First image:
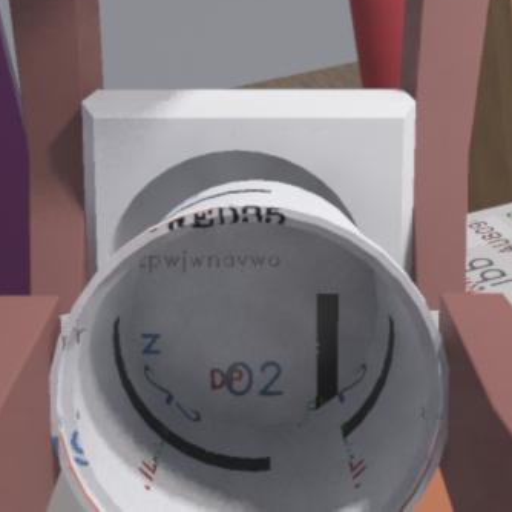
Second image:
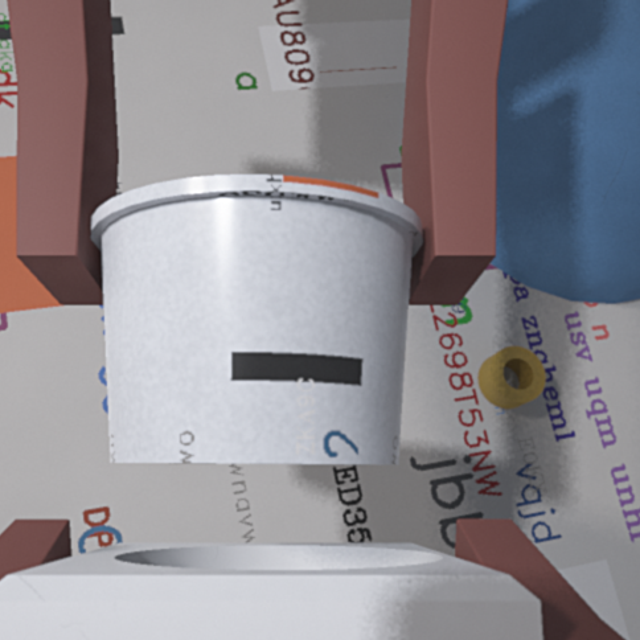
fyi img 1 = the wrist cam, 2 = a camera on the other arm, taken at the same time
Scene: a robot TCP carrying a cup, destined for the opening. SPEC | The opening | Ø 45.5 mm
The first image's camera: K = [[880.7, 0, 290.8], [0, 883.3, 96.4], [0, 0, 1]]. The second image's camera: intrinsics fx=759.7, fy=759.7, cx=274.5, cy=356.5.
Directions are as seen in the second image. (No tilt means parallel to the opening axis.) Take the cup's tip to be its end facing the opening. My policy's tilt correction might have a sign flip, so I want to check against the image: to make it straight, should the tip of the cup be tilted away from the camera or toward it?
The tip should be tilted toward the camera.
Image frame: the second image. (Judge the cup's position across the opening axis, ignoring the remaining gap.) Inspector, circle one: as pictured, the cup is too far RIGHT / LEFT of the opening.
Left
